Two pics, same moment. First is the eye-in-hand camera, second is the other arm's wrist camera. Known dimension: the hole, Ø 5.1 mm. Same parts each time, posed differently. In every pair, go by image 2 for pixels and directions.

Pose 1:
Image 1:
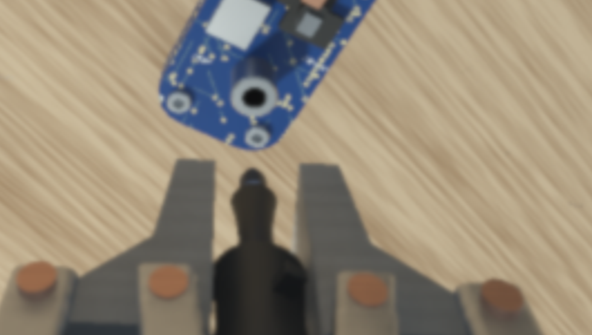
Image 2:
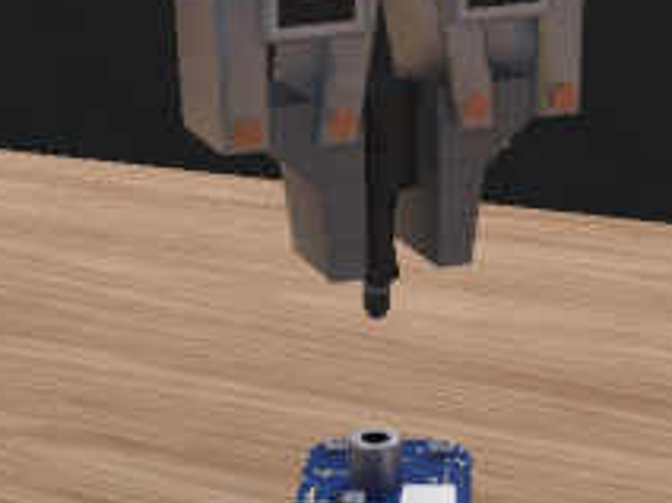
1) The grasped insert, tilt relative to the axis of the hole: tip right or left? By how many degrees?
Left, 1 degree

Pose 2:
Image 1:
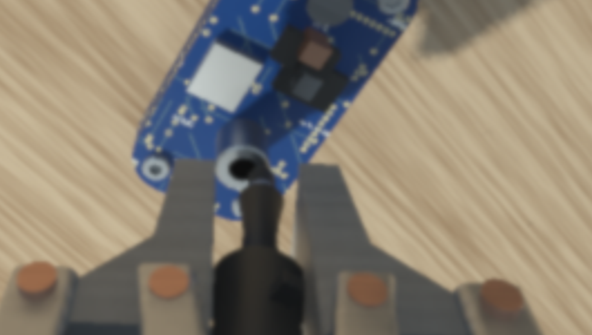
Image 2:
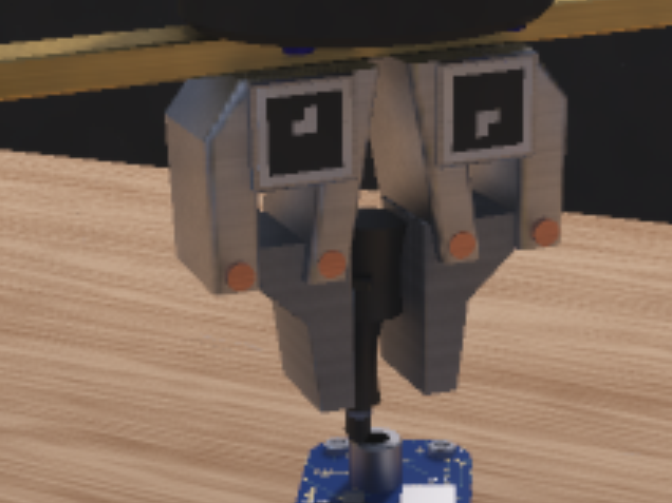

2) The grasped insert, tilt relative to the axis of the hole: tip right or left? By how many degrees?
Left, 3 degrees
